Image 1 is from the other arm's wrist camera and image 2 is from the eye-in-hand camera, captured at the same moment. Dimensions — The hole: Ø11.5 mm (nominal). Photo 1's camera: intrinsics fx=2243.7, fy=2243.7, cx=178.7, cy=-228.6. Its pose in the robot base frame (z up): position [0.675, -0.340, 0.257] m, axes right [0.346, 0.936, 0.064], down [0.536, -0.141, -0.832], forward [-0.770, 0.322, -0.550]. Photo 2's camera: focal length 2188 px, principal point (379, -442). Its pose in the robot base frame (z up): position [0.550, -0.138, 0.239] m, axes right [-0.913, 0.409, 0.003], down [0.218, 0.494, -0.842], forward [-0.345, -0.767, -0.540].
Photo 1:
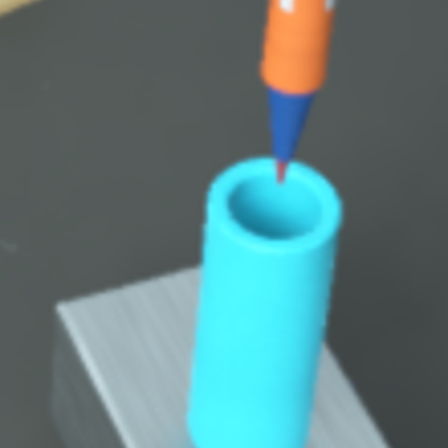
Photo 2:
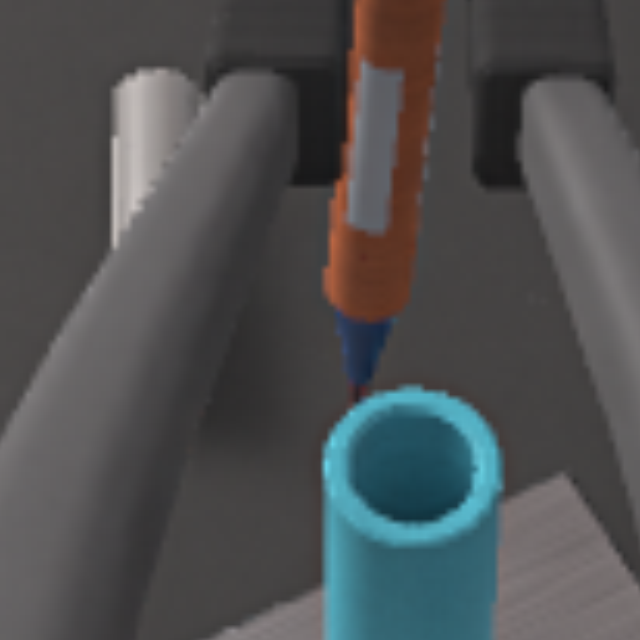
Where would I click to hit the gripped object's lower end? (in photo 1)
(279, 182)
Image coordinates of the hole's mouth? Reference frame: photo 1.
(275, 202)
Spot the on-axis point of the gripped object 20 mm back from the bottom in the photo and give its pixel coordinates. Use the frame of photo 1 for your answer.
(297, 46)
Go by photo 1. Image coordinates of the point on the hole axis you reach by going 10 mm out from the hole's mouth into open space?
(282, 142)
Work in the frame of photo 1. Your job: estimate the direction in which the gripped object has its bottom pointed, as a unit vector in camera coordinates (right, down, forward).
[-0.08, 0.87, 0.49]
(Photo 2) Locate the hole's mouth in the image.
(413, 463)
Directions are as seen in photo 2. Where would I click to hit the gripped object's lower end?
(356, 404)
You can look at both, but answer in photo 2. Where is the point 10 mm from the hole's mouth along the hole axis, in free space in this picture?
(414, 392)
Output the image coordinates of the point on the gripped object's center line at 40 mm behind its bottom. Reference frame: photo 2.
(389, 86)
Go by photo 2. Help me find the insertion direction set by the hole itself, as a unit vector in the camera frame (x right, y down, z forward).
[0.00, 0.84, 0.54]
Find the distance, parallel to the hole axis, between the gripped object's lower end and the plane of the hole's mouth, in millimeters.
8.3 mm
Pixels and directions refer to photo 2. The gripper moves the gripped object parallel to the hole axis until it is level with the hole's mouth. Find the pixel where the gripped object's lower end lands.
(356, 462)
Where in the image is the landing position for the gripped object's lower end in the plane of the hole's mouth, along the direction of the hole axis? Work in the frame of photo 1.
(273, 233)
